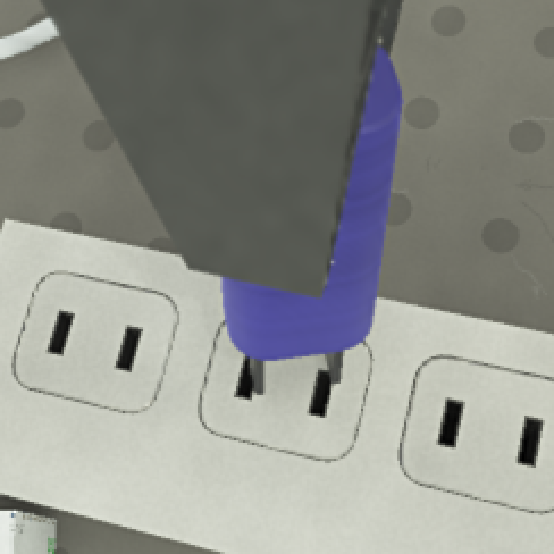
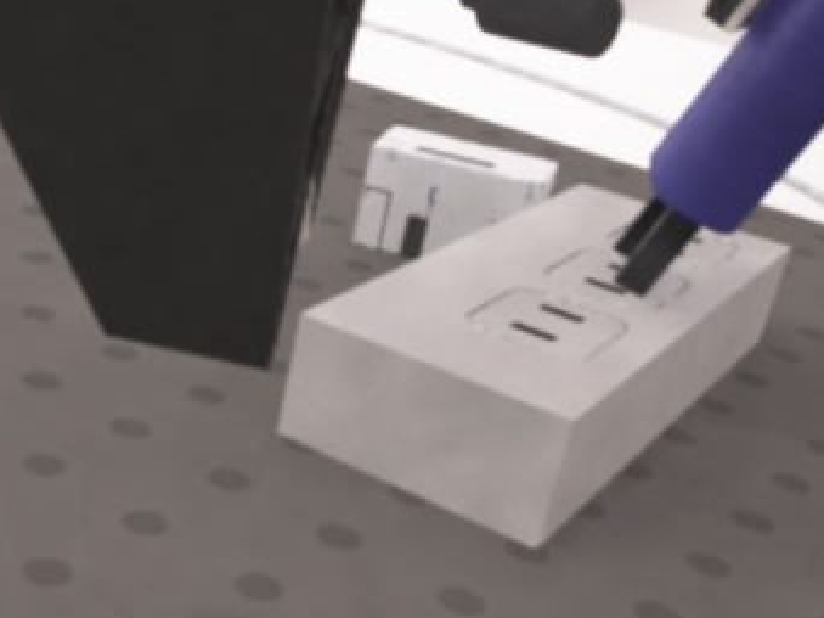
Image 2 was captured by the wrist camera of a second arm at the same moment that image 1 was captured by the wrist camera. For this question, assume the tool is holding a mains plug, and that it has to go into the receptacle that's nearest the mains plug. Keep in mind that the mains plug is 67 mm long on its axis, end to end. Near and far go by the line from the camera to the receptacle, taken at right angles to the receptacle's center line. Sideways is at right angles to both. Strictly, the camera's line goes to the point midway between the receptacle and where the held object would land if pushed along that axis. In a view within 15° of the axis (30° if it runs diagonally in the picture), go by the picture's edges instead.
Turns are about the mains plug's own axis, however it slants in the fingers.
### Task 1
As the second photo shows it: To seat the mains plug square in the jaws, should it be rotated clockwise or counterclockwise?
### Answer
Clockwise

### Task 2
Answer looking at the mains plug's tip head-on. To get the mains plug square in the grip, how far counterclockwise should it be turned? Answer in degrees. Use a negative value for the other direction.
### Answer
25
